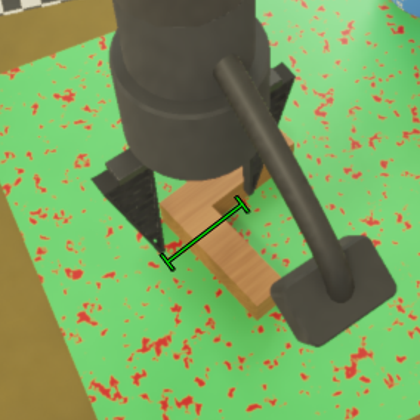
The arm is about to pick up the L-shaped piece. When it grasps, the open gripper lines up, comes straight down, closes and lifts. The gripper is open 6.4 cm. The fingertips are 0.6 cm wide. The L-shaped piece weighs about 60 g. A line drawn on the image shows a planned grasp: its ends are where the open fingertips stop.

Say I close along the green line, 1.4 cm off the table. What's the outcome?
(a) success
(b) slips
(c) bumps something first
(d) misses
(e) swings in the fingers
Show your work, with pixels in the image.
Open fingertips: (167, 262) and (242, 204)
Way in: clear.
The fingers overlap it by 1.1 cm from their tips.
Width at the pads: 2.3 cm
Once gripped, the pads press on it head-on.
Weight: about 60 g
Center of mass: (230, 214), 2.1 cm horizontally from the middle of where it's gripped
The pads can hold that.
Answer: a
